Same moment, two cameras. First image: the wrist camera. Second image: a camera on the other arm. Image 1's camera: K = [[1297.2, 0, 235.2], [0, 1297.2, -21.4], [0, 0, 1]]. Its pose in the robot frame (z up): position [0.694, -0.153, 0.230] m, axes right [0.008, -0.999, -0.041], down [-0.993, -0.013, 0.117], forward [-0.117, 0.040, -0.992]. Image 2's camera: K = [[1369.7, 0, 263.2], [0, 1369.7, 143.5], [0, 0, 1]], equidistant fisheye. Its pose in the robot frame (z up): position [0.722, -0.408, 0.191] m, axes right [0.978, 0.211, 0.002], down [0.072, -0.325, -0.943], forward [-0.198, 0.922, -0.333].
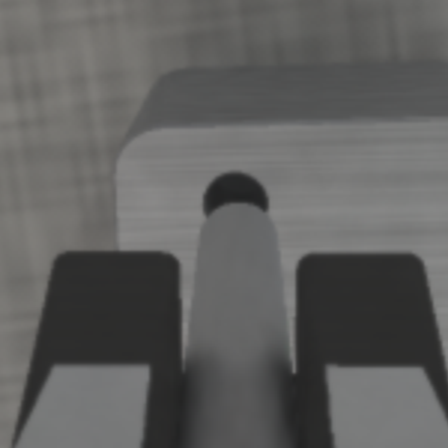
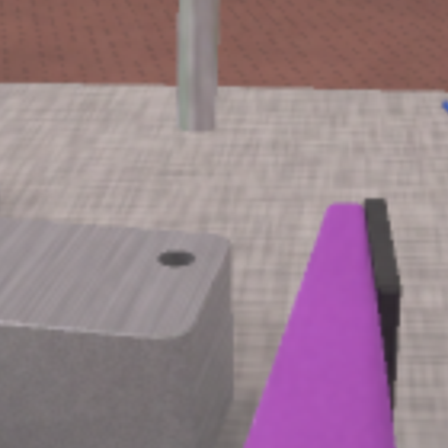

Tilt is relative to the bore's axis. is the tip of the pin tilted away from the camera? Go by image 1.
yes
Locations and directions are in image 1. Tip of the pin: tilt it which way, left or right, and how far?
2° to the right
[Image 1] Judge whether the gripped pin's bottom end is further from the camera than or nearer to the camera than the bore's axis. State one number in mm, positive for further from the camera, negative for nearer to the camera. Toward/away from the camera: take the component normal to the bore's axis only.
-6
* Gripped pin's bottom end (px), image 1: (238, 242)
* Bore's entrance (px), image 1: (235, 204)
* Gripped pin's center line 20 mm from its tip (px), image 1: (238, 304)
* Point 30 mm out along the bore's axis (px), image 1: (223, 286)
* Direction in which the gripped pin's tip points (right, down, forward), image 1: [0.00, -0.07, 1.00]
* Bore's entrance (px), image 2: (176, 258)
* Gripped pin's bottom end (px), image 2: (196, 125)
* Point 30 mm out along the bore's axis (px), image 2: (173, 128)
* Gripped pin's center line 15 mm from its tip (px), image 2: (197, 56)
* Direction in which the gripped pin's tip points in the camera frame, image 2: [-0.04, 0.93, 0.38]
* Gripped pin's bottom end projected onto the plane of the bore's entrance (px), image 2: (198, 263)
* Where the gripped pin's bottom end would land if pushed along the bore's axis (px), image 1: (248, 163)
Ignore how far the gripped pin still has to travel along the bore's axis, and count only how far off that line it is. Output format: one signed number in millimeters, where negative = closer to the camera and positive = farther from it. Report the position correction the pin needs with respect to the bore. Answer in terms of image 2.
3
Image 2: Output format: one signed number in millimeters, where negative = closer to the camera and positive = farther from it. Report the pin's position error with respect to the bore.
-3
